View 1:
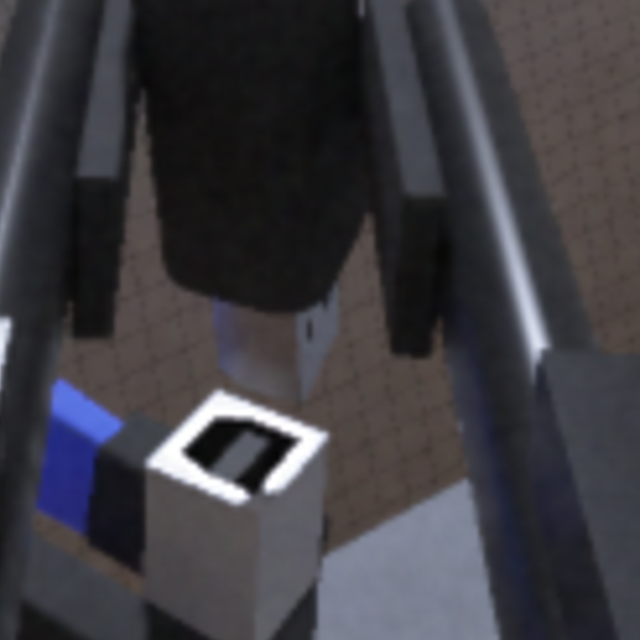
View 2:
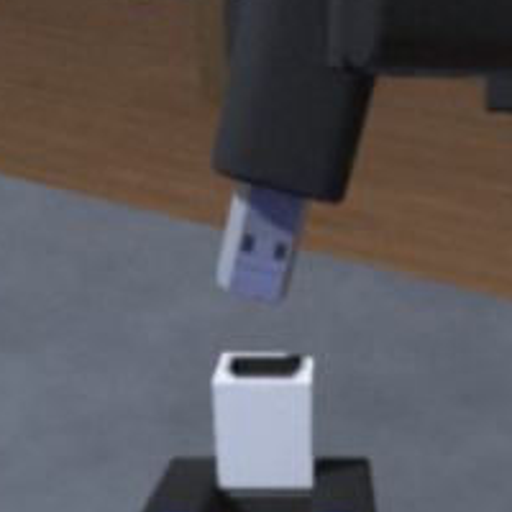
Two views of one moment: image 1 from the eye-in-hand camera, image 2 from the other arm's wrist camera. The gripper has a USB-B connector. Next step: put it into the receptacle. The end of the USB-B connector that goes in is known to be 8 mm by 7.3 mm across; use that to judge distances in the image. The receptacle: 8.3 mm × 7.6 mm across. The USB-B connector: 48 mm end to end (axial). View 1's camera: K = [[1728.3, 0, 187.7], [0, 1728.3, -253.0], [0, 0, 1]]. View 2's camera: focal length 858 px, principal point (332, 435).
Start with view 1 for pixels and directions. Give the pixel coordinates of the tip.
(276, 354)
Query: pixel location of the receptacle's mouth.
(238, 449)
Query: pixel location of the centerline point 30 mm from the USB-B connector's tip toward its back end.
(251, 43)
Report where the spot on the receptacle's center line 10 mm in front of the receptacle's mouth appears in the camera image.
(242, 336)
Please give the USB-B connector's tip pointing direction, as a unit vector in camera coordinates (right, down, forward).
[0.08, 0.88, 0.47]
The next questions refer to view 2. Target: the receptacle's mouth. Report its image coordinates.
(265, 367)
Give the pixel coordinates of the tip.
(251, 290)
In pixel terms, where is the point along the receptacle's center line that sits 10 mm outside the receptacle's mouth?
(262, 281)
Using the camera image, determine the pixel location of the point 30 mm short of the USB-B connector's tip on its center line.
(317, 5)
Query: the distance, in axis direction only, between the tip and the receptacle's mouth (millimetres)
8 mm
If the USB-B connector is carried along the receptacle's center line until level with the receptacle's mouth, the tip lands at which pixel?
(254, 360)
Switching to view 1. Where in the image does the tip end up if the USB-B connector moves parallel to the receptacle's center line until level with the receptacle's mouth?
(272, 449)
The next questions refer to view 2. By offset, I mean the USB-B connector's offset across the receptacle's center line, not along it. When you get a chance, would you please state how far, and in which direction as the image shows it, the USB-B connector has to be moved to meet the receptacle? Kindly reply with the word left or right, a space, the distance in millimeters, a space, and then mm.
right 1 mm
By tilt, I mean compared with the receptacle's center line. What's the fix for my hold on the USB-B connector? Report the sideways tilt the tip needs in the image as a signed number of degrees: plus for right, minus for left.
15.0°
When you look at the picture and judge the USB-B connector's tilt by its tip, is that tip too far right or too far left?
The tip is too far left.
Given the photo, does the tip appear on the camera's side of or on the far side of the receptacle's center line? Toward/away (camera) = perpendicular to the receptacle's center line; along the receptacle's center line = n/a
far side
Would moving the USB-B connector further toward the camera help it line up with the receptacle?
Yes
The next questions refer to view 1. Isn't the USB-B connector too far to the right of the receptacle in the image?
Yes
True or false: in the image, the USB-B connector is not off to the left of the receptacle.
True
